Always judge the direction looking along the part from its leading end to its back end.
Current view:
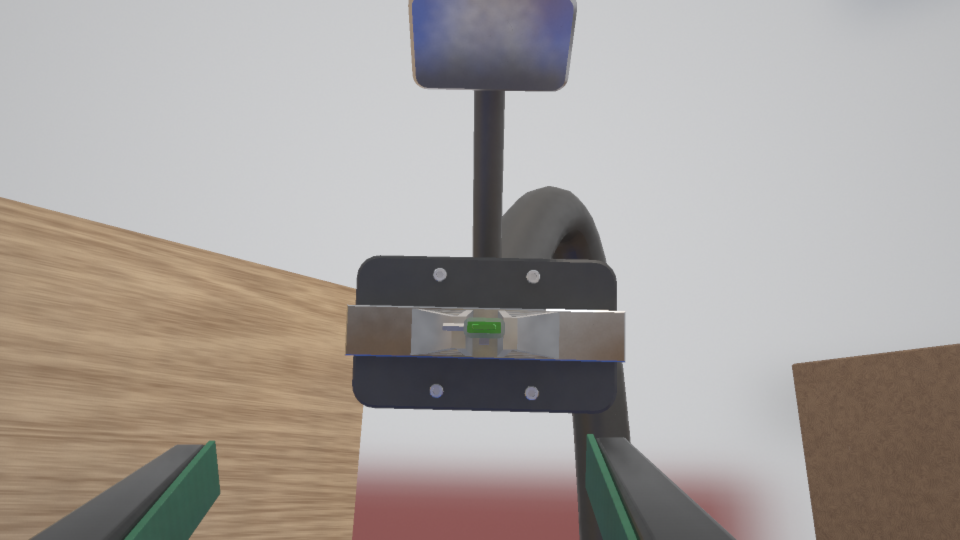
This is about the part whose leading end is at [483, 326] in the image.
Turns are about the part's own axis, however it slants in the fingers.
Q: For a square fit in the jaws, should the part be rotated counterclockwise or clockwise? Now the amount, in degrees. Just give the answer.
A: 0°
